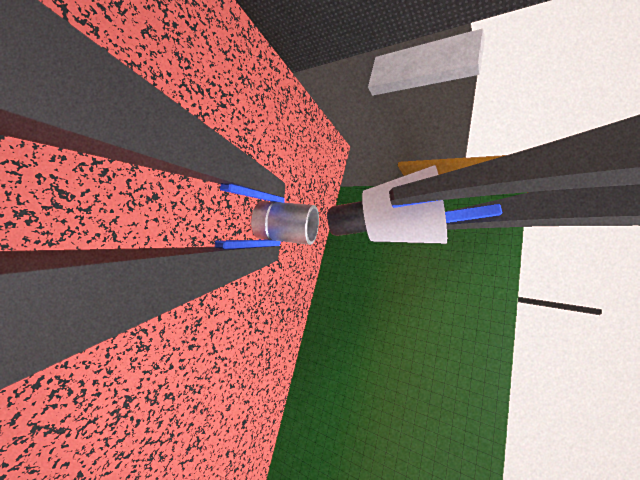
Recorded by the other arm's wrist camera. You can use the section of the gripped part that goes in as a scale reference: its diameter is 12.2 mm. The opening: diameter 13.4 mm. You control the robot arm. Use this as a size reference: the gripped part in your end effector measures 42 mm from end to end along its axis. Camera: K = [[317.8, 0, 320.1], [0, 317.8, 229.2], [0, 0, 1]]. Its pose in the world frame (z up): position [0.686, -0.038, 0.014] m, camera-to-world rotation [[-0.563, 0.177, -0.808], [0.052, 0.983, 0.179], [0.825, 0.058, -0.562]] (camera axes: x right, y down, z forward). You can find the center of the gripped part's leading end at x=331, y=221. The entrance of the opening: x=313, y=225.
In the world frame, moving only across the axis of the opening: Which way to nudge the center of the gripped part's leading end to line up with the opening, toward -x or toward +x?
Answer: +x

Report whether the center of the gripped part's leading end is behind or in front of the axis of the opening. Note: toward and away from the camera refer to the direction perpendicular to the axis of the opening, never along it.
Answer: behind

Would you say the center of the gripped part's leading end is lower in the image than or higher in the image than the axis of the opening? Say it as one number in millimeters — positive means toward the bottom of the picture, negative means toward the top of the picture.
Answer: -2.0

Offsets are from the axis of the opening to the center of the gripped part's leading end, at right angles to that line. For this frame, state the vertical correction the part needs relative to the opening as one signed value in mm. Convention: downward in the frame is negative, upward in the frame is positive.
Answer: -2.0 mm

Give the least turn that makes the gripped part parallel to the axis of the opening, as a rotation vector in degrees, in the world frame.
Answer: [-13, 2, -4]

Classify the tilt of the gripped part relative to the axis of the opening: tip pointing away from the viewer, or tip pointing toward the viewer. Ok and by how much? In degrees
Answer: away, 1°

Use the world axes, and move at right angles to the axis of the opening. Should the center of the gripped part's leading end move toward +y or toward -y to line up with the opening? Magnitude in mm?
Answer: +y, 1.2 mm

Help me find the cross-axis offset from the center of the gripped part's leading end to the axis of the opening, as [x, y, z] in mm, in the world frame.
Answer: [4.3, 1.2, 1.2]

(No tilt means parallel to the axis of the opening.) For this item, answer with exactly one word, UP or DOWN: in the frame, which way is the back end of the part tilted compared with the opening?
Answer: UP

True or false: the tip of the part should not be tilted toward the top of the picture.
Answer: False

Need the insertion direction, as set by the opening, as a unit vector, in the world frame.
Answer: [0.29, -0.10, -0.95]

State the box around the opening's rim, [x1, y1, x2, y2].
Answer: [307, 208, 318, 241]

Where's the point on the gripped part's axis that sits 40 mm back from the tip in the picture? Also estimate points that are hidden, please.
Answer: x=434, y=205

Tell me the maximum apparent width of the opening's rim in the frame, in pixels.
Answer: 33 px

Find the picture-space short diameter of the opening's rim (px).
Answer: 10 px

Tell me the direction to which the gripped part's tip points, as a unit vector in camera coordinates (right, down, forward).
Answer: [-0.95, 0.14, 0.29]

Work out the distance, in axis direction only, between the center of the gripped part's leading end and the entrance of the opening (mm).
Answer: 6.1 mm

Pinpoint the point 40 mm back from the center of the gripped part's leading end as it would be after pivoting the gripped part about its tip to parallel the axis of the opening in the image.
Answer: x=435, y=231

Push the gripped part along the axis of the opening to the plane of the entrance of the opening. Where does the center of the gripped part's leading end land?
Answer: x=316, y=220
